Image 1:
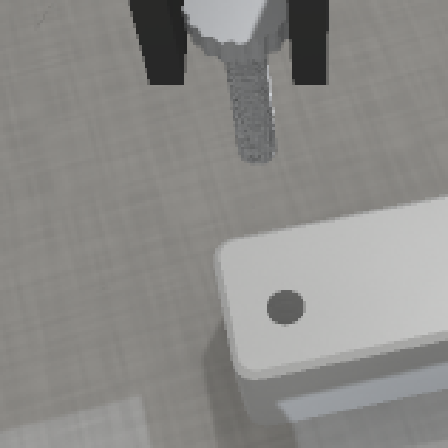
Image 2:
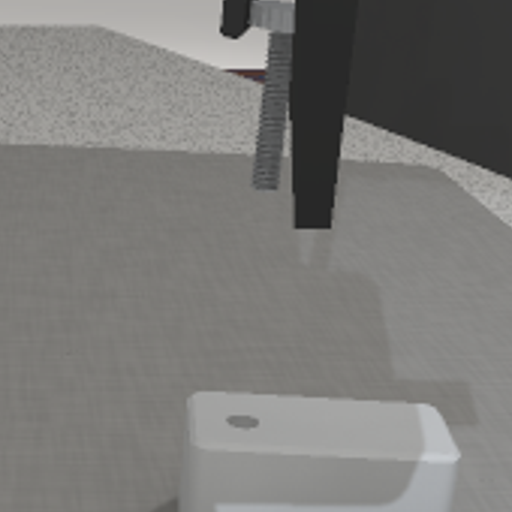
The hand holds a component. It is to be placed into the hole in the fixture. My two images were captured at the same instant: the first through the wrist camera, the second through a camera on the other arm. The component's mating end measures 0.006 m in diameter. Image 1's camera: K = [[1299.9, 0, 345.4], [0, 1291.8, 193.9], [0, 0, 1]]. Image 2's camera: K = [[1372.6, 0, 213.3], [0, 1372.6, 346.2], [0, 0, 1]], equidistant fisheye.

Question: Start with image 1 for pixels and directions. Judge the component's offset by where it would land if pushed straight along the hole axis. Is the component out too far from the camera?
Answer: Yes
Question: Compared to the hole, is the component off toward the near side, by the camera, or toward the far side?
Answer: Toward the far side, 3 mm.
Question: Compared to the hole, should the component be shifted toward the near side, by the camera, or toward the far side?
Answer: Toward the near side, 3 mm.
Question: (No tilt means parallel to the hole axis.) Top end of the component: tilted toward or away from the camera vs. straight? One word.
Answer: toward
